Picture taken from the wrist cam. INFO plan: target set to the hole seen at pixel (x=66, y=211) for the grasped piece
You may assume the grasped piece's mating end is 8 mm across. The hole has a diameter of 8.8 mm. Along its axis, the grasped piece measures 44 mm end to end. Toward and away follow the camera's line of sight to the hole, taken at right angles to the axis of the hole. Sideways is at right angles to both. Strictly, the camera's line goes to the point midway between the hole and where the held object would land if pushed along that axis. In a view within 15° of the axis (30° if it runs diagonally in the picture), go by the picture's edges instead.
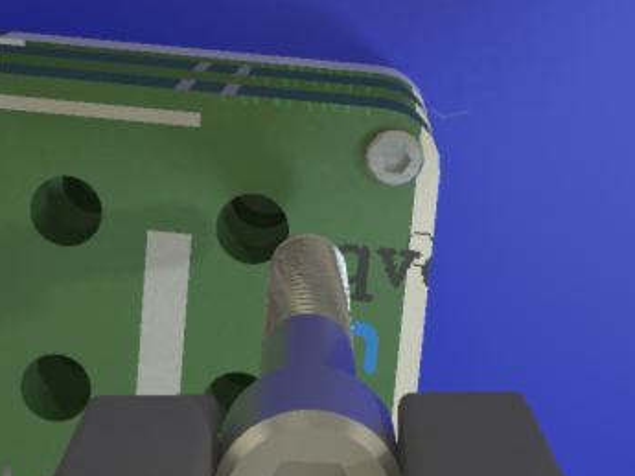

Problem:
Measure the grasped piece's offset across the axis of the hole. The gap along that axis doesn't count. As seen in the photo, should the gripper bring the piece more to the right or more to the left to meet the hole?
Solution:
It should bring it more to the left.

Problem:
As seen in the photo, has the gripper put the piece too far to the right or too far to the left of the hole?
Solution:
It has put it too far to the right.

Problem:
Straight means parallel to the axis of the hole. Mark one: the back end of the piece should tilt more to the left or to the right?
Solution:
left

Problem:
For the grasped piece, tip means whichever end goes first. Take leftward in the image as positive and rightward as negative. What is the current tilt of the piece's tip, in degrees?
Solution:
3°

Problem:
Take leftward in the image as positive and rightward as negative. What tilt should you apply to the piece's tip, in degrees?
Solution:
-3°
